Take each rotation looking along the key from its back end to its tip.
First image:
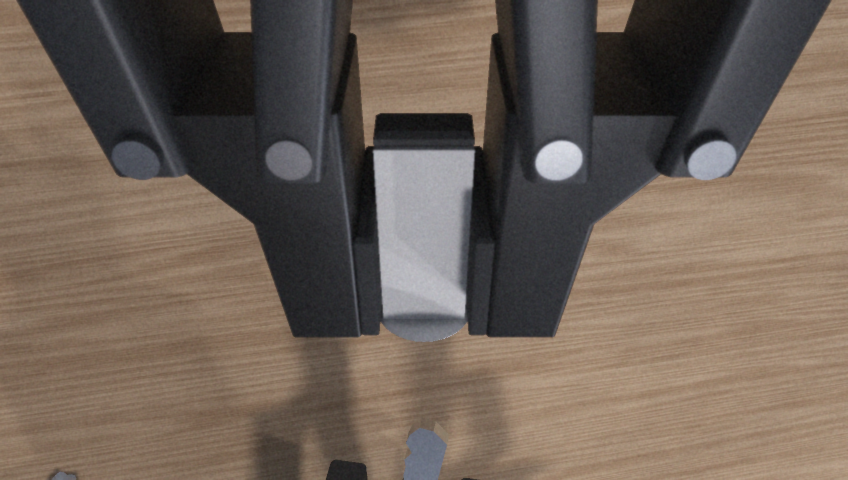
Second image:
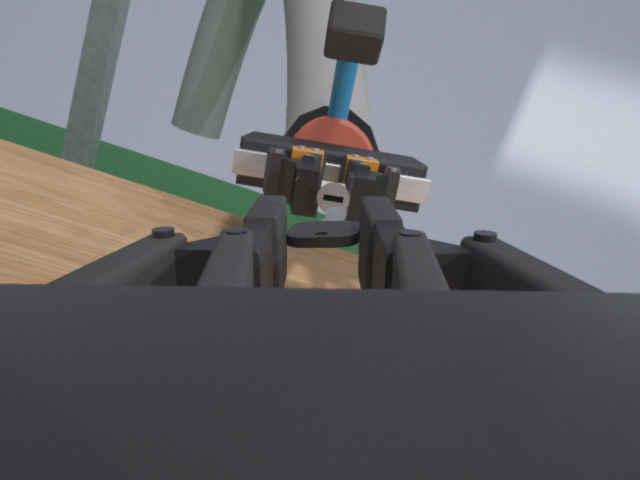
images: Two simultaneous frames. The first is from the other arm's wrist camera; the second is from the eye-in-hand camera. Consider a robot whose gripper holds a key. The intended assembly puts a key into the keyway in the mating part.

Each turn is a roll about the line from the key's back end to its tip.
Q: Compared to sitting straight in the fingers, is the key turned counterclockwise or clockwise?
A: counterclockwise
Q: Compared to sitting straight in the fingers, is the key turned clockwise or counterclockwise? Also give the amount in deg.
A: counterclockwise, 3.3°
